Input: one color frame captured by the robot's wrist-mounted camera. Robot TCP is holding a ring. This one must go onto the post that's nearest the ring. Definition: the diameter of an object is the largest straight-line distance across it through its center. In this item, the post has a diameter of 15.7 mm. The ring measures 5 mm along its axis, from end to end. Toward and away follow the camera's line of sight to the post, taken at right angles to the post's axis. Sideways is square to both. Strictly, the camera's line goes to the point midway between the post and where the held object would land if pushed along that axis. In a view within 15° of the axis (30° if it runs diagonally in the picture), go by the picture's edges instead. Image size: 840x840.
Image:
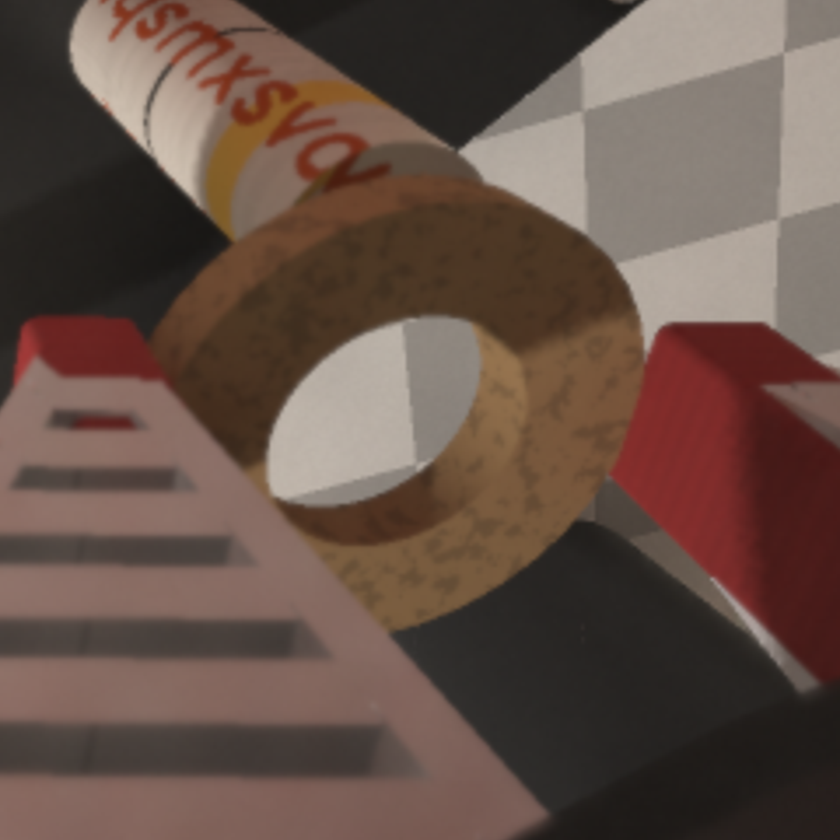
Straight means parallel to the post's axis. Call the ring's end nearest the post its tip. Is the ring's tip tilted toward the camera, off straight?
Yes.

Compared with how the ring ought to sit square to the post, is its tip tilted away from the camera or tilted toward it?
Toward it

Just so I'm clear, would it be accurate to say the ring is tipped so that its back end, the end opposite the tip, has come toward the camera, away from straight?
No

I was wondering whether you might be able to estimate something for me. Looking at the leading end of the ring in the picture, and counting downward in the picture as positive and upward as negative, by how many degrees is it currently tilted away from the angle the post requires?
+4°

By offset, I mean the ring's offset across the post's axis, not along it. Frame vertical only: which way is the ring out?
Toward the bottom
